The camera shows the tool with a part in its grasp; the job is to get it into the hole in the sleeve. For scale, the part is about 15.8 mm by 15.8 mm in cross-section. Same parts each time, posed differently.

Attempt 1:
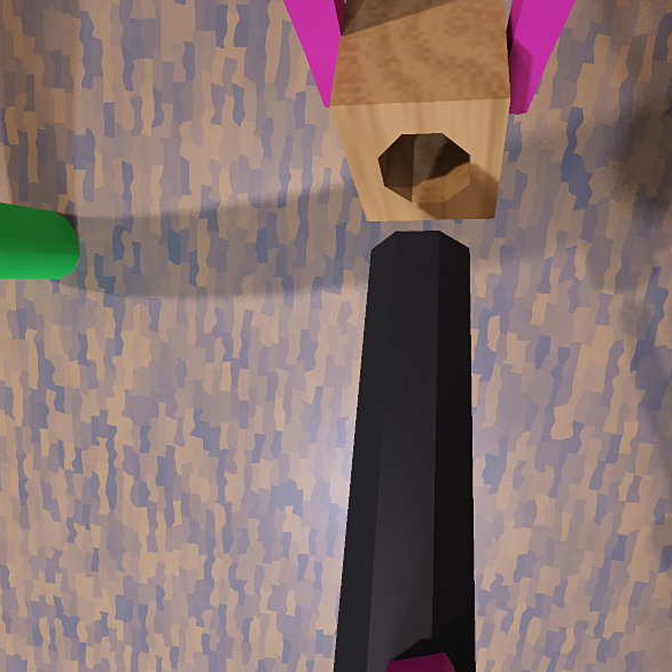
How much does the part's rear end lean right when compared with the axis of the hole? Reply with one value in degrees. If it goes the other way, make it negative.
0
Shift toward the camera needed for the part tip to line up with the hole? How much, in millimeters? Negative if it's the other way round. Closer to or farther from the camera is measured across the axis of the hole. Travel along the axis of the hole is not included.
0.2
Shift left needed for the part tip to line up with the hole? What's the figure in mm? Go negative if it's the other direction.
-0.1
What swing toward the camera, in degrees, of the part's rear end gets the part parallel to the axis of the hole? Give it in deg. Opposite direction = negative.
0
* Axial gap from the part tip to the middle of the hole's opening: 18.7 mm

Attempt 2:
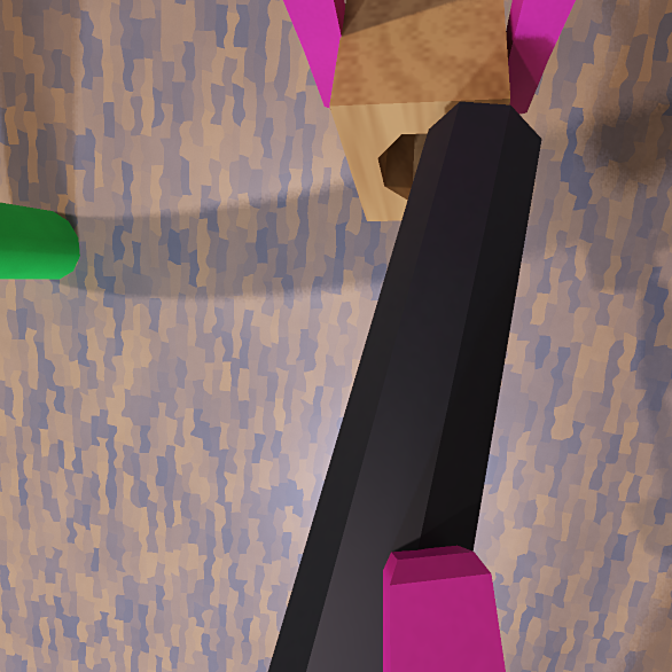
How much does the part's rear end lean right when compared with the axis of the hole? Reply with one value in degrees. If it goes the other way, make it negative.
-11
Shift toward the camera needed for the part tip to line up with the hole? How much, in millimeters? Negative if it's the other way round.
-12.1
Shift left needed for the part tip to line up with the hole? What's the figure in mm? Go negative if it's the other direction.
9.4
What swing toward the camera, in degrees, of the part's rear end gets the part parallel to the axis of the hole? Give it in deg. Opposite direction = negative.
0
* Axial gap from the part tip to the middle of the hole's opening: 8.5 mm

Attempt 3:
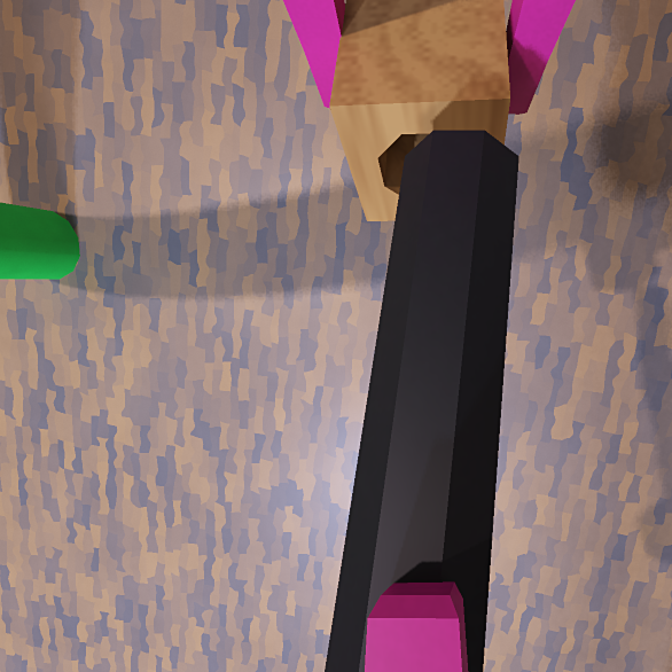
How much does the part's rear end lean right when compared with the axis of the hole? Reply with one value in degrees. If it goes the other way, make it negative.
-5
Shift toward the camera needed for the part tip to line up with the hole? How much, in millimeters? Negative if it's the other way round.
-11.5
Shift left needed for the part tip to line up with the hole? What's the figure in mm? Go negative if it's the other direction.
6.0
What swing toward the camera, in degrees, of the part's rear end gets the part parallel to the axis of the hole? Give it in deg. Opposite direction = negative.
6
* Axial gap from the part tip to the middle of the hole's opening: 11.3 mm

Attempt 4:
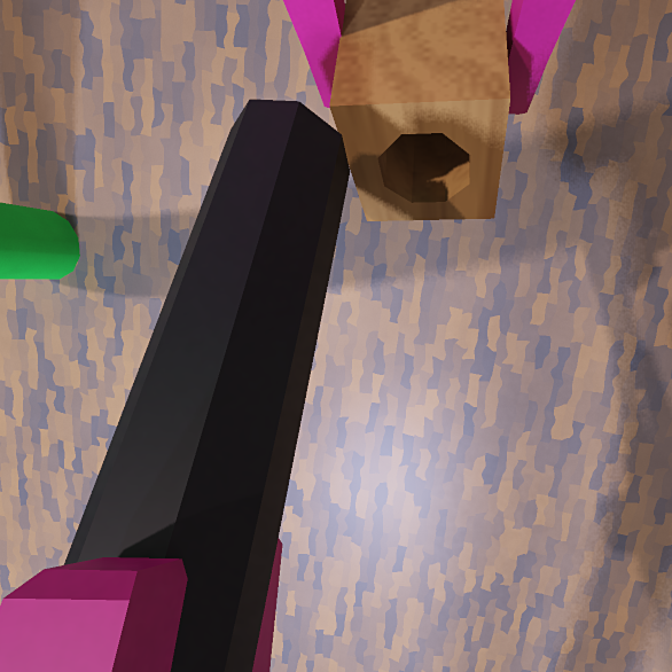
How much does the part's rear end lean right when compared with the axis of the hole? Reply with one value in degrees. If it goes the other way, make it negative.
-3
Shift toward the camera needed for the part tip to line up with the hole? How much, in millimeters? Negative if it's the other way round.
-7.4
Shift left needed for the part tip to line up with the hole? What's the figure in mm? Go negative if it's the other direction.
-21.4
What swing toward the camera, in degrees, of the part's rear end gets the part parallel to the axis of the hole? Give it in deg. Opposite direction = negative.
-2
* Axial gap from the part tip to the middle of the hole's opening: 8.3 mm

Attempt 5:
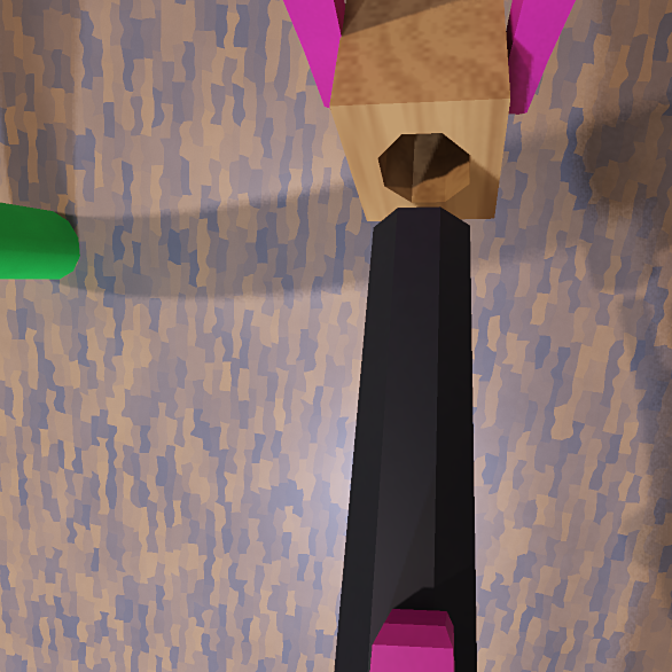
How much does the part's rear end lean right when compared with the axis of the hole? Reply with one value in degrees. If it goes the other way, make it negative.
0
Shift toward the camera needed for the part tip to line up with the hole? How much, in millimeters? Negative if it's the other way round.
0.0
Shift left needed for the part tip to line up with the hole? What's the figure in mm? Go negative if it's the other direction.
0.0
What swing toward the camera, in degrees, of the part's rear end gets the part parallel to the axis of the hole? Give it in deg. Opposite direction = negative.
0
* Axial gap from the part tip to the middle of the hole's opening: 14.6 mm
